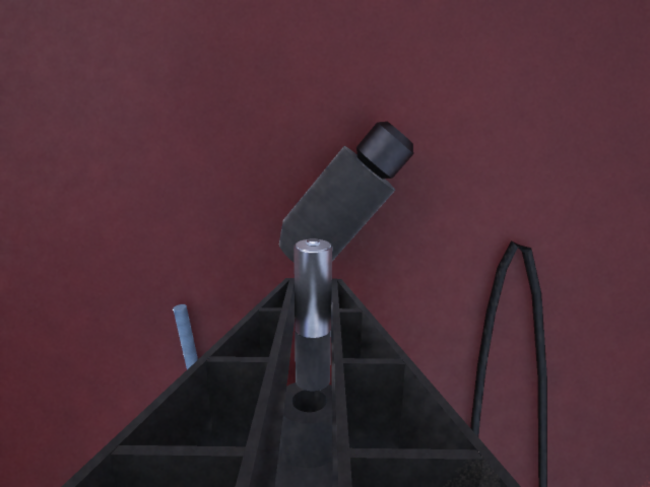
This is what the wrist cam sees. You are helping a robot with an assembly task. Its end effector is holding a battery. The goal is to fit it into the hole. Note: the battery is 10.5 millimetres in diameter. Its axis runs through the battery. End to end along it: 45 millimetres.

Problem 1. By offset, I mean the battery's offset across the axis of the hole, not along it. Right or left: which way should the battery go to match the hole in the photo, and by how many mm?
Left, 1.0 mm
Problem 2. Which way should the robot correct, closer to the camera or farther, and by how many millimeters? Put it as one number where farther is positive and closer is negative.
+0.9 mm
